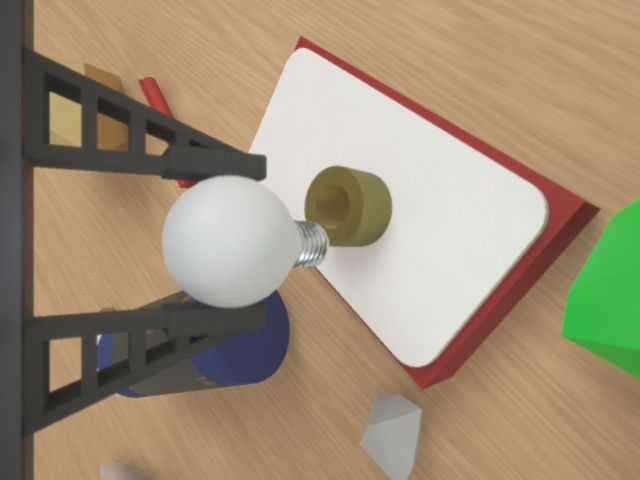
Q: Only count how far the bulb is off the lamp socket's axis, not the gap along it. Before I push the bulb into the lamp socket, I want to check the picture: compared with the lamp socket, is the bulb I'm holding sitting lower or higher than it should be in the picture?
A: lower

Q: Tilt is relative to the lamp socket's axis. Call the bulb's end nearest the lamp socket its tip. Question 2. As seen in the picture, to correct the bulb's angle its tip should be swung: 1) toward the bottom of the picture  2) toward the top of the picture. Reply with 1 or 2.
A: 2

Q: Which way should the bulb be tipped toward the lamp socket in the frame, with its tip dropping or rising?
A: rising

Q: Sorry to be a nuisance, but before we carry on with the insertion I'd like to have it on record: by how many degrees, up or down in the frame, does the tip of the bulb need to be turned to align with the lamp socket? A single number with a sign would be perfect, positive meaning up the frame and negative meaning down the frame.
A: +2°

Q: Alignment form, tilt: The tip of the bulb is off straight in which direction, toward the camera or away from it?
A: The tip is off straight by 9° away from the camera.

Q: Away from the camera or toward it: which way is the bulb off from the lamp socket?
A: toward

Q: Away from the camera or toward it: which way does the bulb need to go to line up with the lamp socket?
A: away
